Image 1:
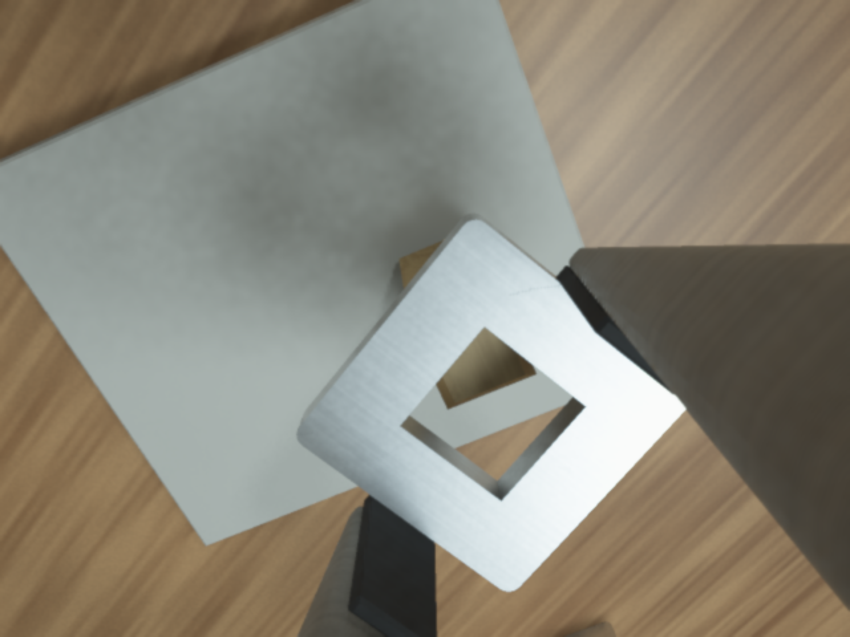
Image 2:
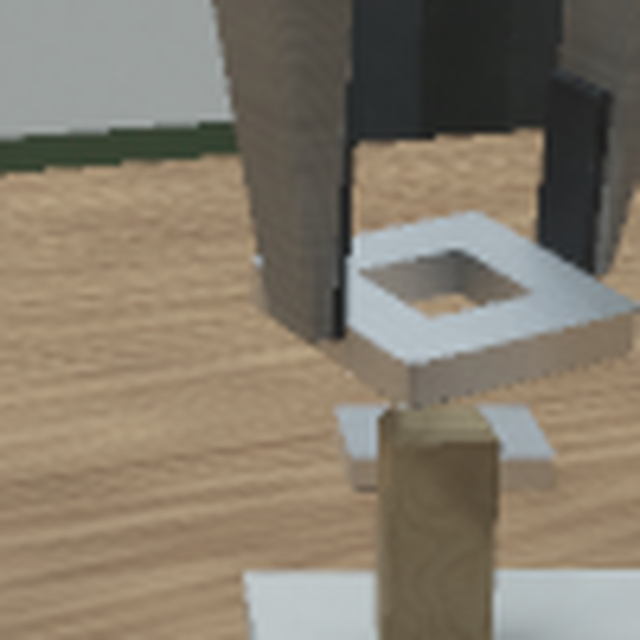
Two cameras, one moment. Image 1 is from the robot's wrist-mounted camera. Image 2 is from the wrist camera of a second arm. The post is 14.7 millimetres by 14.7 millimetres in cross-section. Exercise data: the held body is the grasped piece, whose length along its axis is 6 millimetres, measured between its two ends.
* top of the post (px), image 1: (476, 358)
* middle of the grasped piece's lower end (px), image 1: (489, 399)
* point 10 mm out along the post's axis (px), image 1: (486, 392)
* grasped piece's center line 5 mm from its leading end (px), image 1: (492, 412)
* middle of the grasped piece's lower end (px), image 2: (441, 328)
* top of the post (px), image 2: (439, 416)
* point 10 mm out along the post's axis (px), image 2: (441, 341)
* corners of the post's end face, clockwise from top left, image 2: (391, 406), (475, 405), (487, 427), (401, 427)
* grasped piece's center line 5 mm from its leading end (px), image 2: (444, 292)
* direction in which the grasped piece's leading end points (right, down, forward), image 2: [-0.05, 0.80, 0.60]
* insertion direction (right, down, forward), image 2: [-0.02, 0.90, 0.43]
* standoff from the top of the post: 11.6 mm
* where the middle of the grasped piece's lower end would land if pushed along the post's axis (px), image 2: (438, 416)
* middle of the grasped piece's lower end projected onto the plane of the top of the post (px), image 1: (477, 359)
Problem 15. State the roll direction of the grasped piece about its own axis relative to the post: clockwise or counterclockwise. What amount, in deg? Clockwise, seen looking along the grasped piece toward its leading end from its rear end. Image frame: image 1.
counterclockwise, 29°
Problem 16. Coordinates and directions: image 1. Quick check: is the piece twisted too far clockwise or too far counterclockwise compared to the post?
counterclockwise
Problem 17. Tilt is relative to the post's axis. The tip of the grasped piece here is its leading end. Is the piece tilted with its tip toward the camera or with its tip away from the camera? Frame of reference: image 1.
It's tilted 11° with its tip away from the camera.
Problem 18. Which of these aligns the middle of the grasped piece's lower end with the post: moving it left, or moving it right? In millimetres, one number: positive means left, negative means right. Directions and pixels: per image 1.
0.1
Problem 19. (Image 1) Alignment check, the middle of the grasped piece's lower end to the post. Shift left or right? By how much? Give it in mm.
left, 0.1 mm
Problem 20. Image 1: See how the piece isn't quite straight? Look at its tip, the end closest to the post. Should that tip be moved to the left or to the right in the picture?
Left
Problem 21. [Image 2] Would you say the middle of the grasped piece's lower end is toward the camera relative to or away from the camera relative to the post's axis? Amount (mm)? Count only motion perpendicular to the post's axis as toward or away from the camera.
away, 0.1 mm
